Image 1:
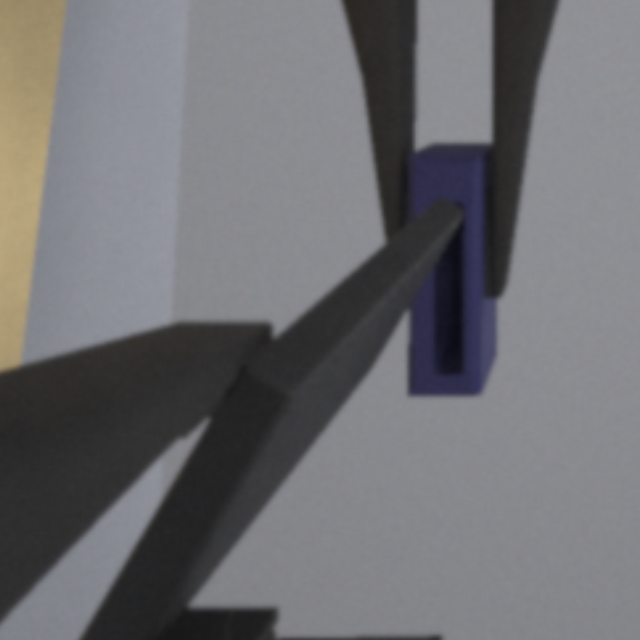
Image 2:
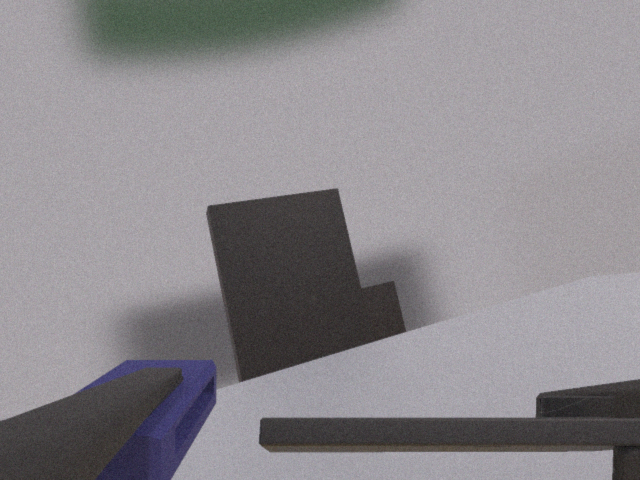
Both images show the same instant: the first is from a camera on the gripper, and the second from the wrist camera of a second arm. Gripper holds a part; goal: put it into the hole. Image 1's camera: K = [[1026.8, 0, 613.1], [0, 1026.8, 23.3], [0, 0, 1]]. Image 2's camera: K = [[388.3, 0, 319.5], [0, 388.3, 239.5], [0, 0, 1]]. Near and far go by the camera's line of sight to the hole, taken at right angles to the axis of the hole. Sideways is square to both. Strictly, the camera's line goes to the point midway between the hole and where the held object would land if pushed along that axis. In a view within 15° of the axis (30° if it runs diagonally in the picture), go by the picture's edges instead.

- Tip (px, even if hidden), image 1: (406, 282)
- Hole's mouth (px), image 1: (449, 289)
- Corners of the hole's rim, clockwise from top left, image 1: (434, 202), (464, 202), (464, 375), (433, 375)
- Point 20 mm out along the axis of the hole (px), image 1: (436, 306)
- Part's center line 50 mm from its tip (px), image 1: (351, 342)
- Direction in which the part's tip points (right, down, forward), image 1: [0.02, 0.01, 1.00]
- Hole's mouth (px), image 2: (197, 408)
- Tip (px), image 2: (264, 437)
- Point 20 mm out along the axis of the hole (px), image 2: (252, 408)
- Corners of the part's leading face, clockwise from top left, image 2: (260, 419), (269, 432), (268, 450), (258, 443)
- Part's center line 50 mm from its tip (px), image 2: (407, 437)
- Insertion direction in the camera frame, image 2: [-1.00, 0.00, -0.02]
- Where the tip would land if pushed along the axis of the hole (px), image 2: (191, 437)
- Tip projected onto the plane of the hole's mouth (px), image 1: (424, 262)
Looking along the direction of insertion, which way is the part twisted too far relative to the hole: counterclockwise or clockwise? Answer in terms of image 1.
clockwise
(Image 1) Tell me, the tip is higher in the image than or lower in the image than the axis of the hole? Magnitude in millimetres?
Higher, 7 mm
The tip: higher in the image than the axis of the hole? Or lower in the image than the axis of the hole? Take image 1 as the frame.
Higher
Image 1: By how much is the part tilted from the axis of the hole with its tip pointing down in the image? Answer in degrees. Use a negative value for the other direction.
-2
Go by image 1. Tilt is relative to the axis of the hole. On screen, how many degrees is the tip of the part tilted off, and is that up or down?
2°, up
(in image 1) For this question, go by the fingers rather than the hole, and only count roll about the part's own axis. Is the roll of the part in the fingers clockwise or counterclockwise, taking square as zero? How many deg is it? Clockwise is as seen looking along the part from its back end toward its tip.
Clockwise, 31 degrees
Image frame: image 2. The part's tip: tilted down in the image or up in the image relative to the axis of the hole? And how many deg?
Up, 1 degree
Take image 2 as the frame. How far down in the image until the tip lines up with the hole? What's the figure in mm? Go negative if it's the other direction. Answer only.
-9
